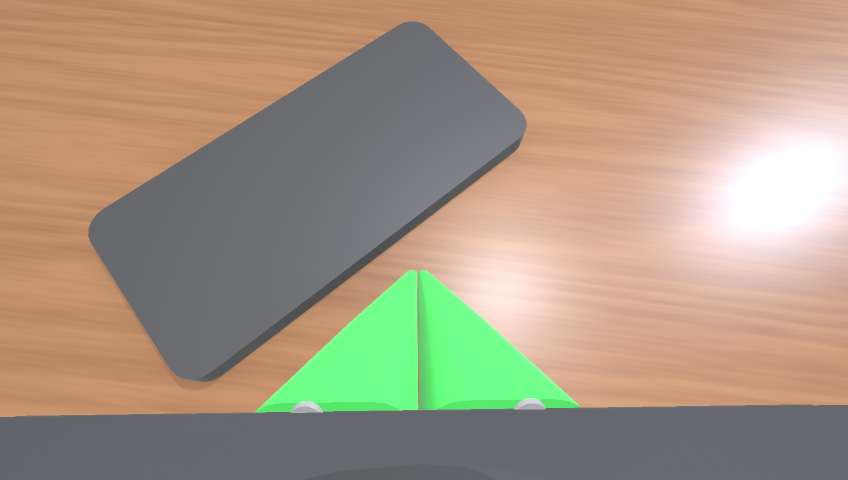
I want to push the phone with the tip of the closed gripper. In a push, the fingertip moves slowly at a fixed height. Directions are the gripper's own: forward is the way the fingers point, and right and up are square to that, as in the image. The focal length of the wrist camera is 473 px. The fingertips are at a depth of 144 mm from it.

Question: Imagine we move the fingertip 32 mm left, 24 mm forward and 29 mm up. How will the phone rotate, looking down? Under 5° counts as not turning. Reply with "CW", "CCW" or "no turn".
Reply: no turn
